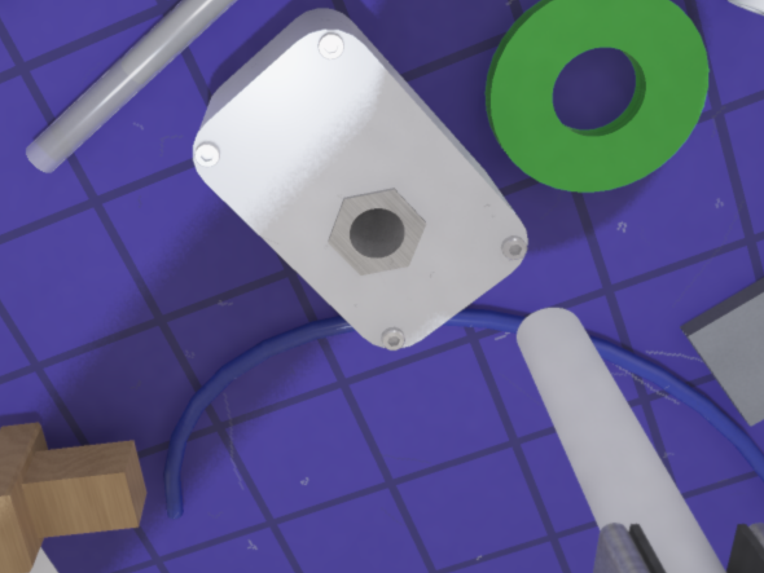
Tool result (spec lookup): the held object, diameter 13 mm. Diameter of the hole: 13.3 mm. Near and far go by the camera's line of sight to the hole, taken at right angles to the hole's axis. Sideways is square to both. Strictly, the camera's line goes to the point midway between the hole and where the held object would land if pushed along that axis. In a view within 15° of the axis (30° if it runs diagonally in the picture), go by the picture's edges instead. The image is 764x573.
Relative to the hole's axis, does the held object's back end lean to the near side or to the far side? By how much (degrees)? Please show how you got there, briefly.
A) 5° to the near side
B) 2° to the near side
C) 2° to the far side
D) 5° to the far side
If it were straight, the held object would be seen about 39° from end-on
It's seen about 44° from end-on
Its back end leans 44 - 39 = 5° to the far side, so its tip points to the near side
Answer: D

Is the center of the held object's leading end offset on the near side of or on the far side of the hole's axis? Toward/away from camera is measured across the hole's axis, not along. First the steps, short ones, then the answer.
Tip at (549, 333), hole at (377, 233)
Gap along the axis ≈ 29.2 mm
Pushed straight in, it lands at (506, 261)
Its miss has a component of 73.7 px to the far side
Scale that way ≈ 3.71 px/mm
Offset = 73.7 / 3.71 = 19.9 mm
Answer: Far side
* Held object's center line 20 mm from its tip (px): (588, 410)
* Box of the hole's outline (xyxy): [349, 208, 404, 258]
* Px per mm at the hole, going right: 4.2
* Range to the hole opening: 17.2 cm
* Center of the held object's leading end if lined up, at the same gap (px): (394, 301)
